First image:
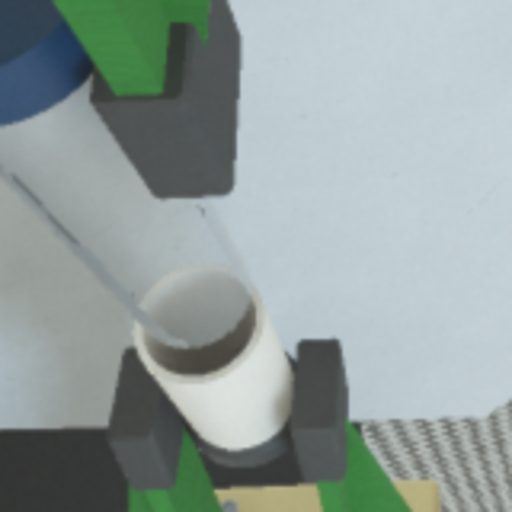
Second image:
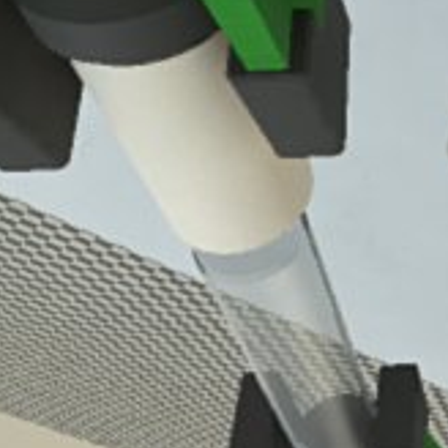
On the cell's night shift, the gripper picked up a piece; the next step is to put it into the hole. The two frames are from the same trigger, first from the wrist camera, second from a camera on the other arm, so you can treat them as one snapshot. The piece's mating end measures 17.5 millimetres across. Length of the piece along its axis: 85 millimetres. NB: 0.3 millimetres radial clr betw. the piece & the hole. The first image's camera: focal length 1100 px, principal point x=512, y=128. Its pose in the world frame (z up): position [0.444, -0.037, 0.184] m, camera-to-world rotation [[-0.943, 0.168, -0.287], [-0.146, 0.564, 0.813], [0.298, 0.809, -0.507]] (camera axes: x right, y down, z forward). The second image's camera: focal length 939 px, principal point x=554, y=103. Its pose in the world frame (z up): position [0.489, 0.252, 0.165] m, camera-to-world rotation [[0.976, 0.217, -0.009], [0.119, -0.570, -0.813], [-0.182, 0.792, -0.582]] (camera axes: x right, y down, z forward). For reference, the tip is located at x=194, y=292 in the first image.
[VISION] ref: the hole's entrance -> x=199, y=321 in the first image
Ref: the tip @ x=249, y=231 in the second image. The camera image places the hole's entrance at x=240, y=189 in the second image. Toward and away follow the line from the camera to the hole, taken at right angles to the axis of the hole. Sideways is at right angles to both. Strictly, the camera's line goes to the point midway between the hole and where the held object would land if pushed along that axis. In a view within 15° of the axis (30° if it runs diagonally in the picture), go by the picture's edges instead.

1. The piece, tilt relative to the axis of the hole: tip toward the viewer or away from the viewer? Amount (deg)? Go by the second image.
Away, 4°
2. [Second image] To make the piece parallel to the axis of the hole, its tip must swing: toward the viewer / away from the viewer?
Toward
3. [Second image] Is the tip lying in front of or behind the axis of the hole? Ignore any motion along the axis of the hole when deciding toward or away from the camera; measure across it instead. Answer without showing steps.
Behind
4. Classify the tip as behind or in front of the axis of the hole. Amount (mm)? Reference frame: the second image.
Behind, 0.9 mm
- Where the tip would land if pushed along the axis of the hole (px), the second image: x=228, y=189
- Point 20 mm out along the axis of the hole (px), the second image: x=273, y=258
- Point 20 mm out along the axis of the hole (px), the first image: x=170, y=271
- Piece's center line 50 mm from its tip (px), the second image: x=315, y=382
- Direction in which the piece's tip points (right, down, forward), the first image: [-0.03, 0.44, 0.90]
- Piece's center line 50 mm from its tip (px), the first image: x=91, y=152
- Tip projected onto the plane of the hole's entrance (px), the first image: x=210, y=320
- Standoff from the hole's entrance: 11.6 mm
